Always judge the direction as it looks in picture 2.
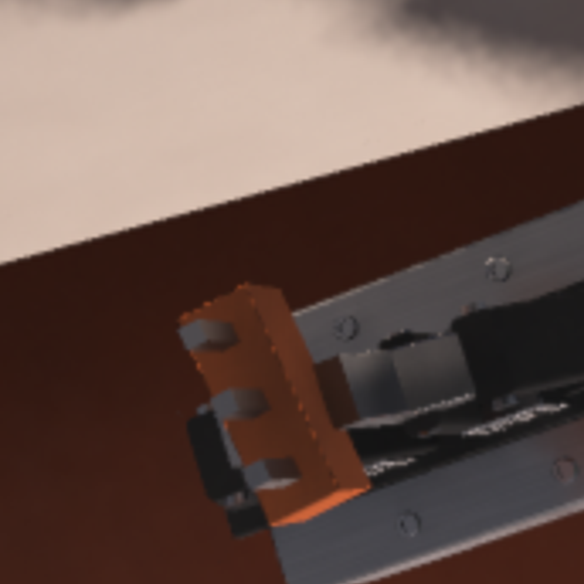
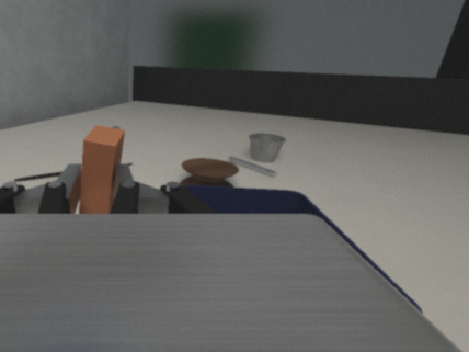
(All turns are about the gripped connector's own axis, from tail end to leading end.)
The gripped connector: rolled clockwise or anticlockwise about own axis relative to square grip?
Clockwise

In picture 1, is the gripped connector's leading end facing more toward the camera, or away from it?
Toward

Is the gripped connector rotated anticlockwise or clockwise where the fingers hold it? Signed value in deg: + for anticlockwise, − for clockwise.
-7
